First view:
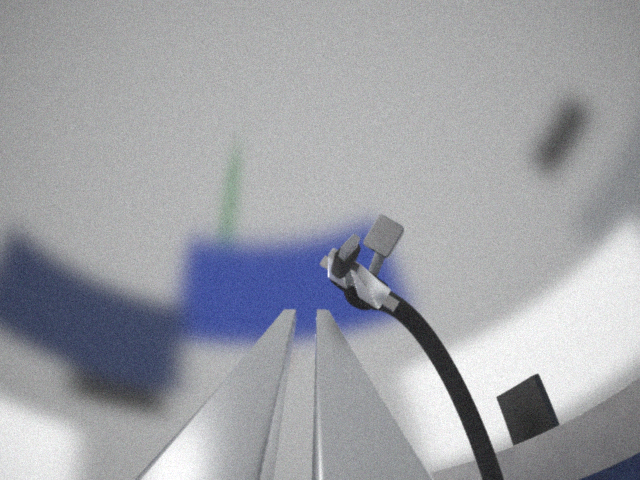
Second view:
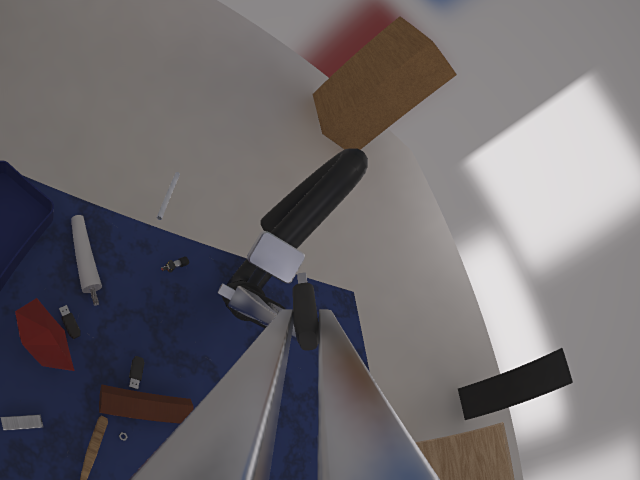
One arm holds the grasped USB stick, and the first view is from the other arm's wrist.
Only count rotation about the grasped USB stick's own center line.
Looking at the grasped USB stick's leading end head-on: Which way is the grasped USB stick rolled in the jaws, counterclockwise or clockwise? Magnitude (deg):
Clockwise, 5°
